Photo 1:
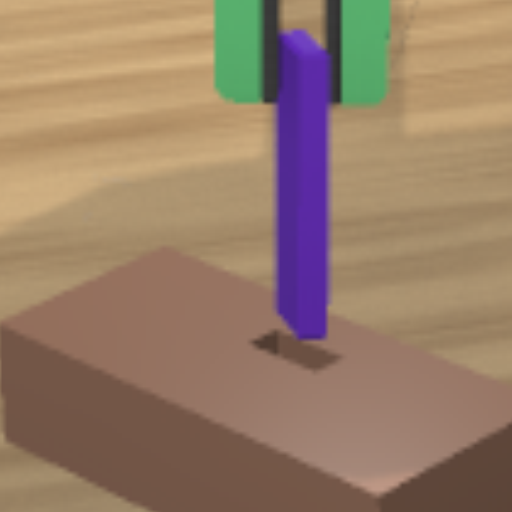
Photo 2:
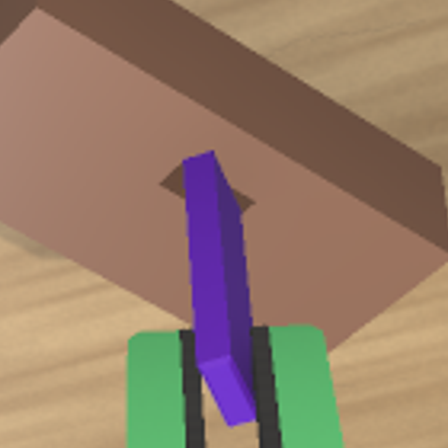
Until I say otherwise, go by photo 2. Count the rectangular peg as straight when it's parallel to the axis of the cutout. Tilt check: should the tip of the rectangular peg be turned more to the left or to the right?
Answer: right

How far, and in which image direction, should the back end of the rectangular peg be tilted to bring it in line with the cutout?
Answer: 2° to the left

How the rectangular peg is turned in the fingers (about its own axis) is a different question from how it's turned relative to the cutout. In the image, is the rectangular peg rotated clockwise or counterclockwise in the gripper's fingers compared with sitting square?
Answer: counterclockwise

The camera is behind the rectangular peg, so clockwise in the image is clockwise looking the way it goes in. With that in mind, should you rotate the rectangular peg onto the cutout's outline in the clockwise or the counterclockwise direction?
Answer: Rotate it in the counterclockwise direction.

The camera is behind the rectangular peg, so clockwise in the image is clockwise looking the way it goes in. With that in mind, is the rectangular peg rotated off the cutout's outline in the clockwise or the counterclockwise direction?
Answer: It's rotated off in the clockwise direction.

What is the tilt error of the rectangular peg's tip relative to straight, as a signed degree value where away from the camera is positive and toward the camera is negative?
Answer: +6°

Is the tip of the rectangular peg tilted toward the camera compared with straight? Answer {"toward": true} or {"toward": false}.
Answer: {"toward": false}

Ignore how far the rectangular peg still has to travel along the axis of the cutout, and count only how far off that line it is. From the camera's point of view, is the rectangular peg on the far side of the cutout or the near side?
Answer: The near side

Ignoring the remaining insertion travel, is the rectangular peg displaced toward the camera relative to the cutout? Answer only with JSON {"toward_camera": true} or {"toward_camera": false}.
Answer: {"toward_camera": true}

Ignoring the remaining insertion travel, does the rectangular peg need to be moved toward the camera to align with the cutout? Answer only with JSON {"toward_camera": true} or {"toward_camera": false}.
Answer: {"toward_camera": false}
